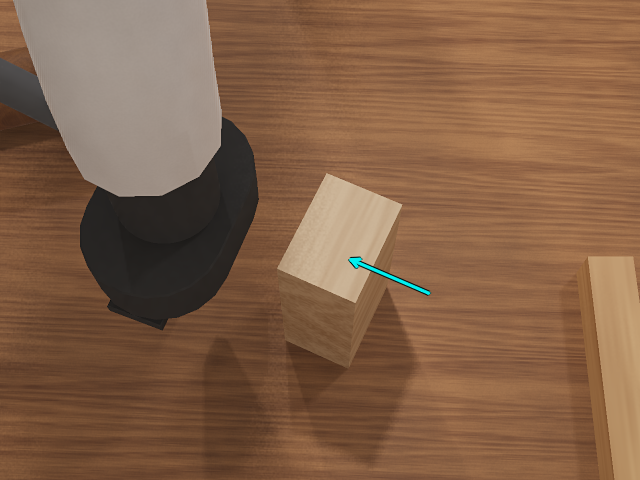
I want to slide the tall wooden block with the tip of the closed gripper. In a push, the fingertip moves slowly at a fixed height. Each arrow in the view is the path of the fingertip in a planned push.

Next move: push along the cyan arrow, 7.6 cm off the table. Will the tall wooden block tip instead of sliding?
Yes.
